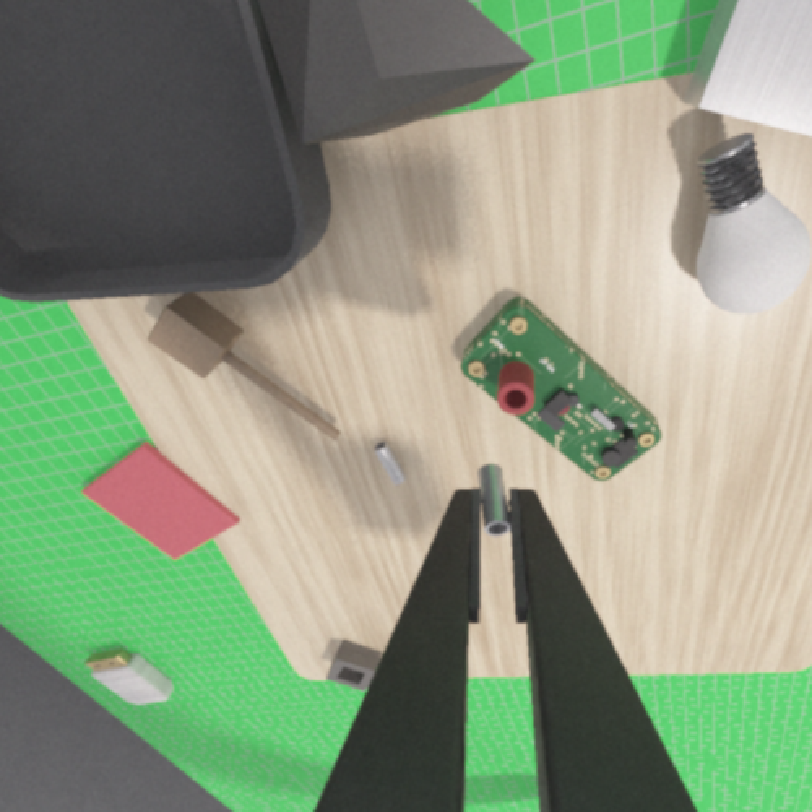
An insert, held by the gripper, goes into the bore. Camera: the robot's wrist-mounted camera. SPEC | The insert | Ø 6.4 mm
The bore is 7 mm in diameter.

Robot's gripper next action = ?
Swing the insert's back end 10° left and 11° closer to the camera, pivoting on its tip. Shift the insert 5.7 mm right and 2.9 mm farther from the camera. Then slide it straight in.
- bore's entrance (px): [515, 399]
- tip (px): [489, 472]
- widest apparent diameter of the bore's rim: 22 px
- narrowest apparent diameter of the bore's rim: 19 px
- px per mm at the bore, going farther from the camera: 2.7
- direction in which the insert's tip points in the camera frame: [-0.09, -0.75, 0.65]
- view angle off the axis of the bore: 30°
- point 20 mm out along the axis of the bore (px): [513, 434]
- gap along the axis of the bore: 42.8 mm
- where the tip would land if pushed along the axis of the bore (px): [498, 390]
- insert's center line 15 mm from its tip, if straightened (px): [486, 511]
